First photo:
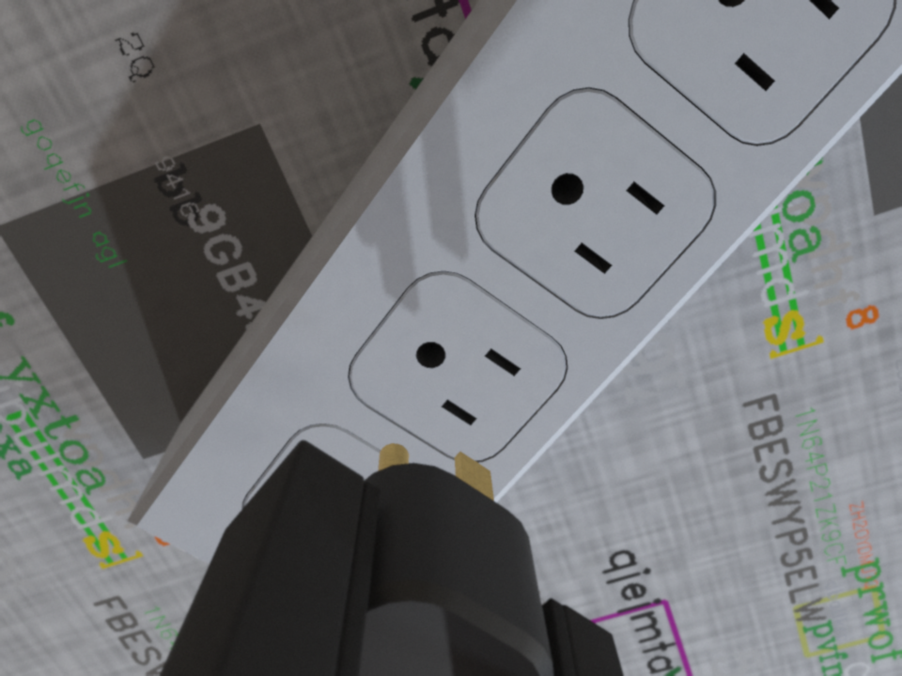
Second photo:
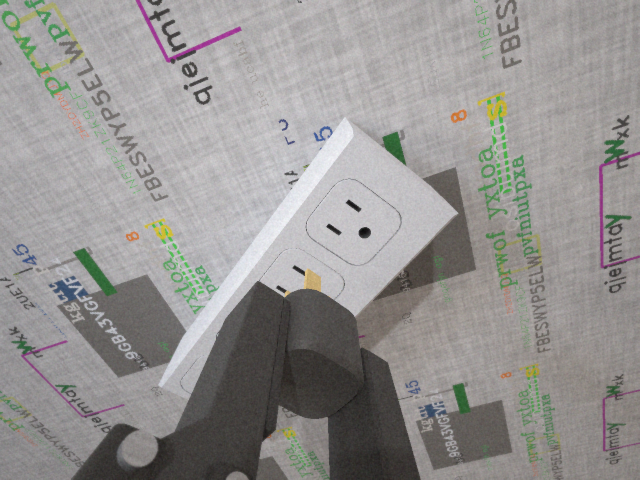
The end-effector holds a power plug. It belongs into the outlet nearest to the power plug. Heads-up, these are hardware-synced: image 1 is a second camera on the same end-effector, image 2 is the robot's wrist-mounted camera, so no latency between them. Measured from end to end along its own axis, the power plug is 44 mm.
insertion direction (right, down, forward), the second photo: [-0.01, -0.43, 0.90]
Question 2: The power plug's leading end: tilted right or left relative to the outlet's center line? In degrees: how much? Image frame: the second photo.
right, 1 degree
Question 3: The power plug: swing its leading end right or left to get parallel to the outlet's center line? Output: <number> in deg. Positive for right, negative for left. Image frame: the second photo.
-1
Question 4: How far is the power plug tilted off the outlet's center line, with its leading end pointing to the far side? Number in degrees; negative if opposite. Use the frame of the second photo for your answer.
-1
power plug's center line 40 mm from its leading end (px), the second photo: (309, 374)
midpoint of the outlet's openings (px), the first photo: (457, 372)
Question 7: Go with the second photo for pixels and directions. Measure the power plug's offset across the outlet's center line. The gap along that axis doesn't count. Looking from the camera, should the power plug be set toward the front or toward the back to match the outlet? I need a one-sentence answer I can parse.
It should be set toward the back.
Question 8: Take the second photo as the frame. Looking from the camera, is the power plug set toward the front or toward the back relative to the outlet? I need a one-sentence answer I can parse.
It is set toward the front.
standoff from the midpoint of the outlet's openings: 17 mm
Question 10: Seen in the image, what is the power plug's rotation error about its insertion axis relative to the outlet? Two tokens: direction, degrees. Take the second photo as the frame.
clockwise 2
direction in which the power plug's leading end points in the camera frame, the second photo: [0.01, -0.45, 0.89]
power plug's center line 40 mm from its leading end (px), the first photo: (423, 664)
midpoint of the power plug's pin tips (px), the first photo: (423, 472)
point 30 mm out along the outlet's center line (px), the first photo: (461, 470)
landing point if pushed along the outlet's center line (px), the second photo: (313, 268)
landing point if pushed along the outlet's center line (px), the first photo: (425, 417)
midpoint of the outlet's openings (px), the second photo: (300, 286)
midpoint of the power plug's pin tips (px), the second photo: (313, 291)
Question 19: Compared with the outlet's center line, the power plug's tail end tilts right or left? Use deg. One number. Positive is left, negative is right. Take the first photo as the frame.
-1
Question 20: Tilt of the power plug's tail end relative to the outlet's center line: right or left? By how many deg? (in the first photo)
right, 1 degree
